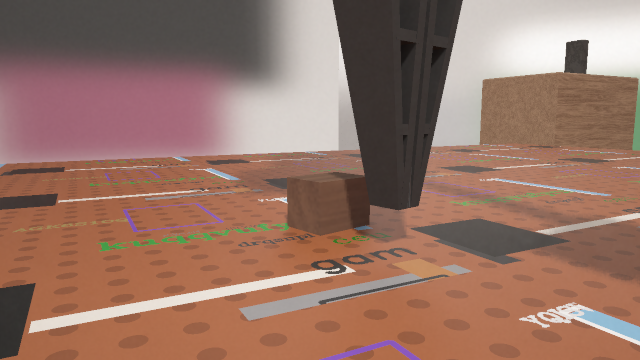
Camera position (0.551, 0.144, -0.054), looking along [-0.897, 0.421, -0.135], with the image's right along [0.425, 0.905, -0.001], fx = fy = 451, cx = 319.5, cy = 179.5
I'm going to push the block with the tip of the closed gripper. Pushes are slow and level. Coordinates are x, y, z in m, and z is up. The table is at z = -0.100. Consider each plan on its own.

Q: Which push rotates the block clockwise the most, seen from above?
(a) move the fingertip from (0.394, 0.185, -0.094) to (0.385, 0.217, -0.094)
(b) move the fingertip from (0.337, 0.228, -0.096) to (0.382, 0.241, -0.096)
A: (b)
